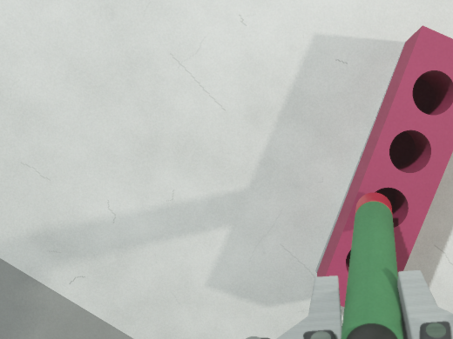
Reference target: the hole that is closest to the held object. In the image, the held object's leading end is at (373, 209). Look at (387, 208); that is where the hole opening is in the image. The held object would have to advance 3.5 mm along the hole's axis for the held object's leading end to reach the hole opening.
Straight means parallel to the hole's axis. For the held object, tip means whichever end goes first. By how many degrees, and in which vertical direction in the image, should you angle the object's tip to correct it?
9.0° down
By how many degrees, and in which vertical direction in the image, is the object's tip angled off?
9.0° up
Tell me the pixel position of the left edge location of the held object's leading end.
(358, 208)
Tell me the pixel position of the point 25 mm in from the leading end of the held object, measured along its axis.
(373, 229)
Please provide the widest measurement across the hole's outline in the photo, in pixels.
42
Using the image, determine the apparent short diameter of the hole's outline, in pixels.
40
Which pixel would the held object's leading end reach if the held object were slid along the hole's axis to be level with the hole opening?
(372, 207)
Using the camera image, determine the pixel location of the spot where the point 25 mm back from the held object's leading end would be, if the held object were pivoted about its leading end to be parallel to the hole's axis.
(380, 219)
